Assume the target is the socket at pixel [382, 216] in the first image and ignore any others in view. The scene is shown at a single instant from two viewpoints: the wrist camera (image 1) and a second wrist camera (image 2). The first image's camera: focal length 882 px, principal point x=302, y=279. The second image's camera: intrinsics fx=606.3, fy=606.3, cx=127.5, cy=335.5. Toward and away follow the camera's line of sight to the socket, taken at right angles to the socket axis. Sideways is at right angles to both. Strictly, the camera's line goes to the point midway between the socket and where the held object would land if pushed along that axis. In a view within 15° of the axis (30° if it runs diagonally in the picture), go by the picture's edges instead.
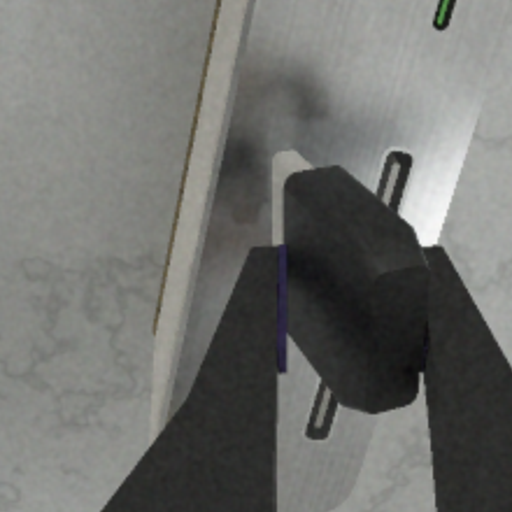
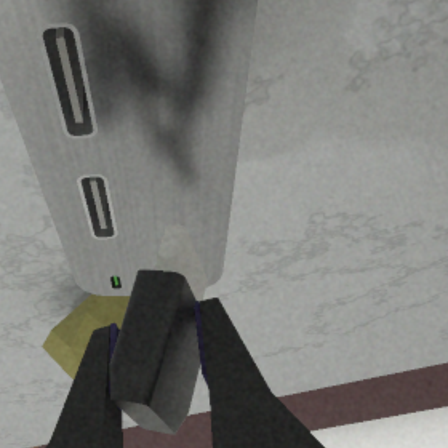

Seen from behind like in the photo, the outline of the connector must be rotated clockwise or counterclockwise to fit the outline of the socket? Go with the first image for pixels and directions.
clockwise
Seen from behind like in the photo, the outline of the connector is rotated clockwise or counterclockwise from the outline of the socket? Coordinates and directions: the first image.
counterclockwise
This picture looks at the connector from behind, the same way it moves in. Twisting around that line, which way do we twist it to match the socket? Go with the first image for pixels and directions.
Clockwise.
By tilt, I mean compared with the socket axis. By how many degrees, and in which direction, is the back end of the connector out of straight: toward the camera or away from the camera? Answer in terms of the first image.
9.3°, away from the camera
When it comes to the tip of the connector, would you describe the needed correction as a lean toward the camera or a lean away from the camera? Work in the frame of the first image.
Away
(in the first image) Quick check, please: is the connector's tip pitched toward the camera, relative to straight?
Yes
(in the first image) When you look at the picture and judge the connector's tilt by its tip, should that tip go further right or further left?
The tip should go further right.
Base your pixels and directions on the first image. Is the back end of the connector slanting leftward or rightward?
It slants rightward.
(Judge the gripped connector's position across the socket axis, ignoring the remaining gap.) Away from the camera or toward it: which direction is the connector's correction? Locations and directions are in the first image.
Away from the camera.
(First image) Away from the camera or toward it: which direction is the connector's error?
Toward the camera.
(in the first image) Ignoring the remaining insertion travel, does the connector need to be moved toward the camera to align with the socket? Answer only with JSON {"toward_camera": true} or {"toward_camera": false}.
{"toward_camera": false}
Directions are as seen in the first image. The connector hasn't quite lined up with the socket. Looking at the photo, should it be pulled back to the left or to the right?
It should be pulled back to the right.
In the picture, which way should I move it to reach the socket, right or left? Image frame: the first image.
right
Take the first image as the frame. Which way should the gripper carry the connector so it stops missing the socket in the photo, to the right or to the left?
It should carry it to the right.
